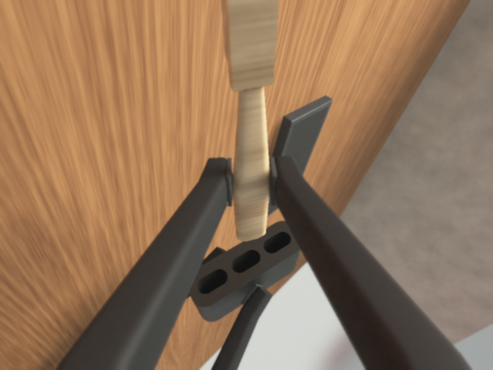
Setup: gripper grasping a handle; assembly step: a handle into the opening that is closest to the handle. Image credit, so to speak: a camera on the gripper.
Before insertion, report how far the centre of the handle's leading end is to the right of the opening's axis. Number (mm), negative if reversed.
+3
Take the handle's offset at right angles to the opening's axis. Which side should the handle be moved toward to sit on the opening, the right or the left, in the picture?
left
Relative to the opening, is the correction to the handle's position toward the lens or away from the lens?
Toward the lens
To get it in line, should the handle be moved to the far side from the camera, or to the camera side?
To the camera side, 2 mm.
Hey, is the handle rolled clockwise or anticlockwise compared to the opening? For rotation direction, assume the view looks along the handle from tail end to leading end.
clockwise
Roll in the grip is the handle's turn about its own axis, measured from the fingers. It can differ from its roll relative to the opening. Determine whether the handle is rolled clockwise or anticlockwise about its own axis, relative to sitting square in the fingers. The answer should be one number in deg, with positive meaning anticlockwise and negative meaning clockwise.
+14
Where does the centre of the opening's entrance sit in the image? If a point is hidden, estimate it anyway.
(246, 261)
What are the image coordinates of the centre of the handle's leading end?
(250, 236)
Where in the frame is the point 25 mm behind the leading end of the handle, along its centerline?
(250, 211)
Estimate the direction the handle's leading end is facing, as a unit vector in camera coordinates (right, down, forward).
[0.01, 0.57, 0.82]
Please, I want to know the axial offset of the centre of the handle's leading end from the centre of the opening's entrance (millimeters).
29
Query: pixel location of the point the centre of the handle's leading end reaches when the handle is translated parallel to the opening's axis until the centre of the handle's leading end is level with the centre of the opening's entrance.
(250, 258)
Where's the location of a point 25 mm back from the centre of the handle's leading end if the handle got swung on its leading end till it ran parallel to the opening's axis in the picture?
(251, 211)
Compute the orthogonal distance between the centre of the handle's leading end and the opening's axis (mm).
3
